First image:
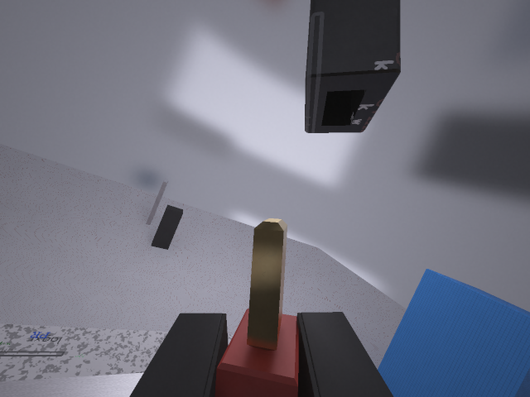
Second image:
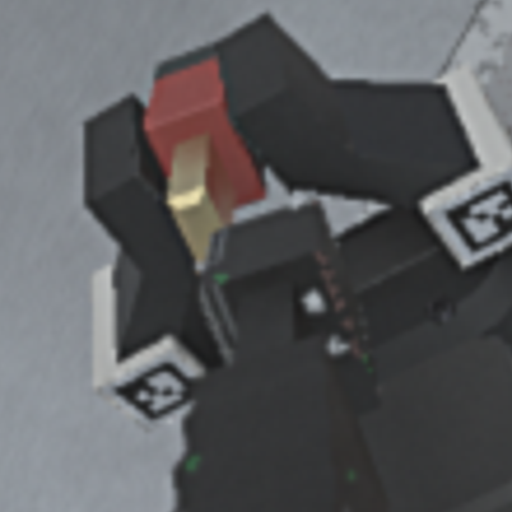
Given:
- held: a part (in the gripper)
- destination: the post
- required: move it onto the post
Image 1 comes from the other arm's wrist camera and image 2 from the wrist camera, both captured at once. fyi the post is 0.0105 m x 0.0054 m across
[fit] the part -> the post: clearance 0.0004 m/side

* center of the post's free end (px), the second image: (200, 230)
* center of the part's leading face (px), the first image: (340, 110)
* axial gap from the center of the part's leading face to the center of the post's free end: 22.0 mm
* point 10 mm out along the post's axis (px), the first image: (276, 171)
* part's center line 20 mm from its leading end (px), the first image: (343, 20)
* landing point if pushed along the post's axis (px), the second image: (284, 205)
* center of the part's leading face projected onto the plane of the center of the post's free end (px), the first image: (333, 225)

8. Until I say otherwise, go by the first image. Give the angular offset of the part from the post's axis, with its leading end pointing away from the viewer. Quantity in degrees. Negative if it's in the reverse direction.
-7

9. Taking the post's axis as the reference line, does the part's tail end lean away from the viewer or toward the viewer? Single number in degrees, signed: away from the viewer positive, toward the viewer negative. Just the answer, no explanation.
7
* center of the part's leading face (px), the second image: (290, 284)
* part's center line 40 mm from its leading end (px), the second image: (291, 471)
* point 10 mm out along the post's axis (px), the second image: (198, 264)
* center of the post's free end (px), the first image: (273, 220)

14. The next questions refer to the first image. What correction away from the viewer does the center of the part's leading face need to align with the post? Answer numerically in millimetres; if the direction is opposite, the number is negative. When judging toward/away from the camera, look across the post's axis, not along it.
0.6
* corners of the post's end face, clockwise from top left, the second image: (179, 209), (199, 202), (221, 251), (202, 258)

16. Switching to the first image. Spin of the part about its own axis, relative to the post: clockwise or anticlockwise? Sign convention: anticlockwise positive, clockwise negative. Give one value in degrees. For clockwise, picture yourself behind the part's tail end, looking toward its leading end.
-1
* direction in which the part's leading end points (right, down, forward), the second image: [-0.03, -0.29, 0.96]
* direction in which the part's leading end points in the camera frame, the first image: [-0.09, 0.99, -0.14]

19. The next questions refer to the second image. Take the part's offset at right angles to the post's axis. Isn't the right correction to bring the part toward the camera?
No
